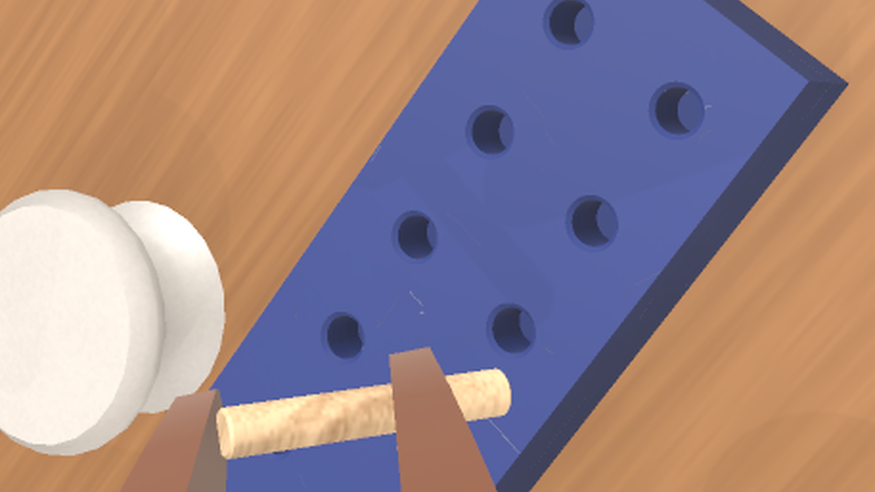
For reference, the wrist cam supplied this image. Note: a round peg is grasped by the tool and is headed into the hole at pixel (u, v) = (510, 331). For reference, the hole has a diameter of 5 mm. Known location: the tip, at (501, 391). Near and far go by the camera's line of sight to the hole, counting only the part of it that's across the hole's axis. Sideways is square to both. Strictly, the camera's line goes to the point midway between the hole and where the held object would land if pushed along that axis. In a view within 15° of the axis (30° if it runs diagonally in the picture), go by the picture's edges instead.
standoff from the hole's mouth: 10.5 mm
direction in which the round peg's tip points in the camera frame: [0.89, 0.00, 0.45]
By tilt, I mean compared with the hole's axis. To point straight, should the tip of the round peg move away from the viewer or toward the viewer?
away
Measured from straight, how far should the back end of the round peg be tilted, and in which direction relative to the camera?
32°, toward the camera
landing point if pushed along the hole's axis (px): (543, 376)
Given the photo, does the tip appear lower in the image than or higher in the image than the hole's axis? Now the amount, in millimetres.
5.6 mm lower
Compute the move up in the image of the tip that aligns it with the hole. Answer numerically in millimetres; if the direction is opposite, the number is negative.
+5.6
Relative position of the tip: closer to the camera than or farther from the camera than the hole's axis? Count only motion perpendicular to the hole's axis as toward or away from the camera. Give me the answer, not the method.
closer
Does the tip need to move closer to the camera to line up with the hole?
no
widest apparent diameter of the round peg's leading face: 47 px
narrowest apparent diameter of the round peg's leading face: 23 px
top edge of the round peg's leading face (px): (496, 368)
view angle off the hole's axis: 27°
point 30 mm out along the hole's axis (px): (372, 372)
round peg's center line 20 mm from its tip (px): (325, 418)
